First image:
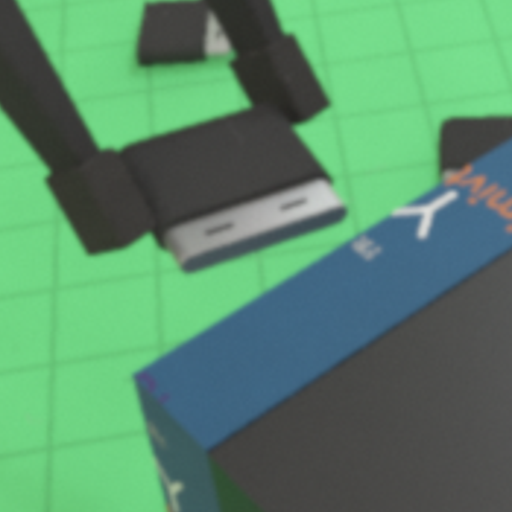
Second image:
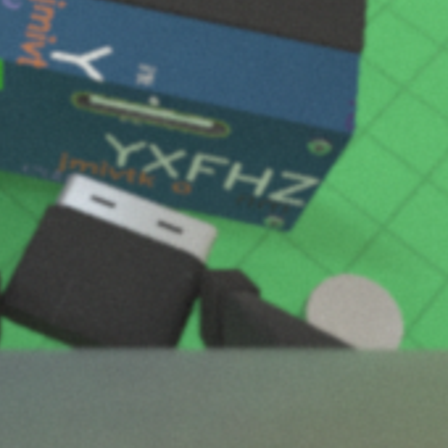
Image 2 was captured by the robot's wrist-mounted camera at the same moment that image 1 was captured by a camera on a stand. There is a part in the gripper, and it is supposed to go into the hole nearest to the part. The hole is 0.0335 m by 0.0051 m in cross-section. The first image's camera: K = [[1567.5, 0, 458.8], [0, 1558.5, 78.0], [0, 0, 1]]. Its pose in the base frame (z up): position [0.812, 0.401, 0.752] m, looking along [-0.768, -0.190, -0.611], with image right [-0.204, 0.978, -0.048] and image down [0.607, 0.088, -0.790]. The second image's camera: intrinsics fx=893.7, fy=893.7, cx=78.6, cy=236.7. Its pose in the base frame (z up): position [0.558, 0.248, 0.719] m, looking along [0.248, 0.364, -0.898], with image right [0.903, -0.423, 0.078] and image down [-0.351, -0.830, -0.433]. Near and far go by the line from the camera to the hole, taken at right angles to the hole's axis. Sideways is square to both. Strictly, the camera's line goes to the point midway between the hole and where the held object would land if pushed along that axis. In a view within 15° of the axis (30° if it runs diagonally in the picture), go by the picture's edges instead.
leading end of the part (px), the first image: [266, 239]
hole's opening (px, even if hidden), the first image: [344, 280]
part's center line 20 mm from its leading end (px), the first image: [224, 178]
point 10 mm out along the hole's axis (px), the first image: [309, 252]
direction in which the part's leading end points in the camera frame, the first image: [0.49, 0.52, -0.70]
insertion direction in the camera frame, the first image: [0.66, 0.43, -0.61]
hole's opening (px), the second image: [150, 114]
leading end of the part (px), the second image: [142, 204]
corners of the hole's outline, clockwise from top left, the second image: [77, 92], [228, 124], [222, 137], [75, 105]
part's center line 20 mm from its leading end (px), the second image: [105, 284]
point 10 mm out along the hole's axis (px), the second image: [142, 153]
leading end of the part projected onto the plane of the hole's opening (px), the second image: [158, 123]
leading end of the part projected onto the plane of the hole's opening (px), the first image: [335, 297]
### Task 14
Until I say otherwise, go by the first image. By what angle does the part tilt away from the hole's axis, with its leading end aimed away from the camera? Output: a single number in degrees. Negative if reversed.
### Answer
-6
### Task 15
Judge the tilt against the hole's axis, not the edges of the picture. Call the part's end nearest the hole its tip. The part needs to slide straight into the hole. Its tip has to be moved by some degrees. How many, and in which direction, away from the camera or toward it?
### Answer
6 degrees, away from the camera.
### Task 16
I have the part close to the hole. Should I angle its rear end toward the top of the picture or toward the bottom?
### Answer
Bottom
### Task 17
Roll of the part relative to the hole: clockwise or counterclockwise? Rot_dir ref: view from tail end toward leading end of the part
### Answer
counterclockwise
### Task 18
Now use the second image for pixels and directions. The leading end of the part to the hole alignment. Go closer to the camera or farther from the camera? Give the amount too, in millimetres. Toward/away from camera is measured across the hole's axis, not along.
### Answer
2.6 mm closer
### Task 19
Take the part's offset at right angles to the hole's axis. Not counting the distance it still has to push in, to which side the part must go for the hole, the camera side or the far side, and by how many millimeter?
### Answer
To the camera side, 2.6 mm.
